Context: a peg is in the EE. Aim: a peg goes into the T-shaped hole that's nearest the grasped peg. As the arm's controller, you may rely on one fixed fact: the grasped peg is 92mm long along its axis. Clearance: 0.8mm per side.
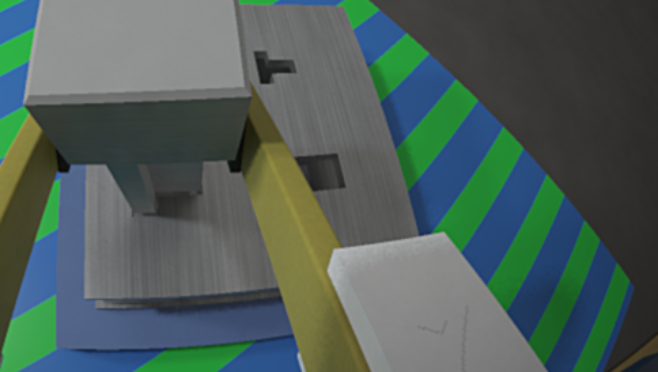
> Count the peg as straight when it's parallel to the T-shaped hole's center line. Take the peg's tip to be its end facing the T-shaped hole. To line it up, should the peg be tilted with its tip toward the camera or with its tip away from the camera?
Tilt it 6.3° with its tip toward the camera.

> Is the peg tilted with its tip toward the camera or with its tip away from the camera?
It's tilted 6.3° with its tip away from the camera.

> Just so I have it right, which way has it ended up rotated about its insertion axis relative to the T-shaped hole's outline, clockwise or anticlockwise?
Clockwise

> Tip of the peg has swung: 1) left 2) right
2

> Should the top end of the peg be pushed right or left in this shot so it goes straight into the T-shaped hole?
Right.

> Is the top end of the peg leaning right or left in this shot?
Left.
